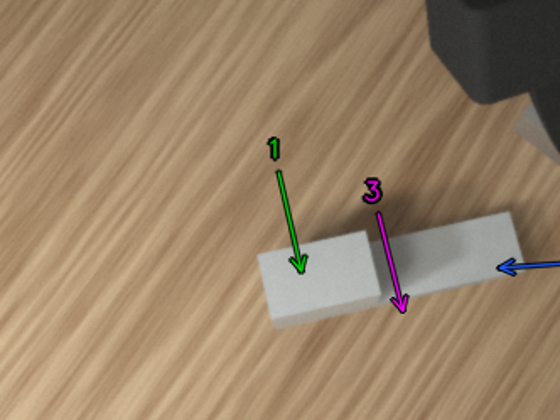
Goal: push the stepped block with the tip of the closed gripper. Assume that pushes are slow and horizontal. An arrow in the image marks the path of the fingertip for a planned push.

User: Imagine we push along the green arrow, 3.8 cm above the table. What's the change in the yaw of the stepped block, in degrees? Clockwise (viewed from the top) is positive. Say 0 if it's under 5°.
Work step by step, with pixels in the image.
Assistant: The push goes from (278, 172) to (301, 271).
In the image, it goes mostly down.
The center of mass is at (356, 275). Projected to the push's height, it's at (358, 269).
The push's line passes left of the center of mass.
Pushing down, left of the center of mass, turns it counterclockwise.
Answer: -9
